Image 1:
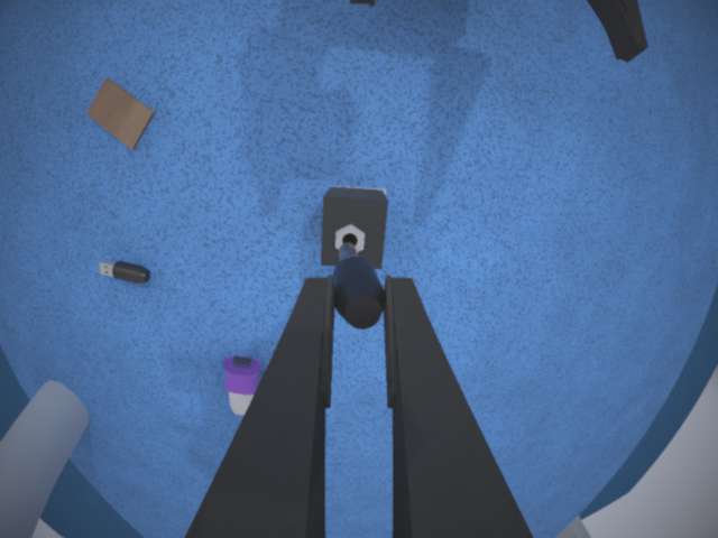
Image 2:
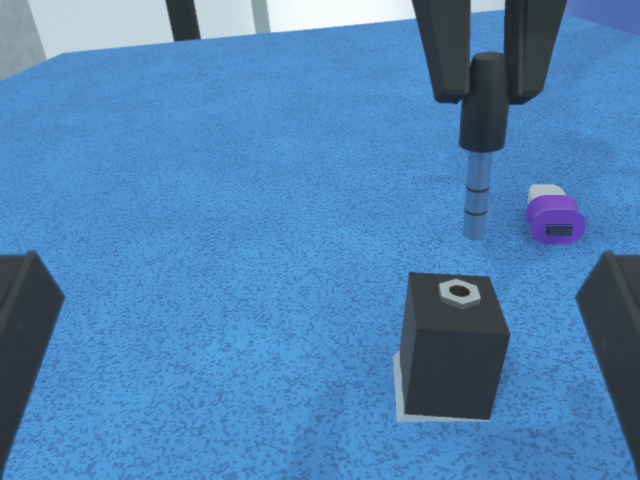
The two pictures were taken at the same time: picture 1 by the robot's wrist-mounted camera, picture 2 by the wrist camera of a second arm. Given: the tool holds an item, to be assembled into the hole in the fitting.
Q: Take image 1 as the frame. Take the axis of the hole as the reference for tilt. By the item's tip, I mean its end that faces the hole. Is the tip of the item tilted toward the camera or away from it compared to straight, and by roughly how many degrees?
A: Away from the camera, 4°
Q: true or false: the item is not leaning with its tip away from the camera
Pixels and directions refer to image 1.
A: false
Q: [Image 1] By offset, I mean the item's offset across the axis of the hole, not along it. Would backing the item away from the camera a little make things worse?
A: No
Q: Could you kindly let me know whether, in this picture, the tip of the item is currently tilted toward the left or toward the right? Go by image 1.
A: The tip is tilted toward the left.
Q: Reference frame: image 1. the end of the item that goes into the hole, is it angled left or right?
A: left
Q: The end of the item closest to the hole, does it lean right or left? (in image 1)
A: It leans left.
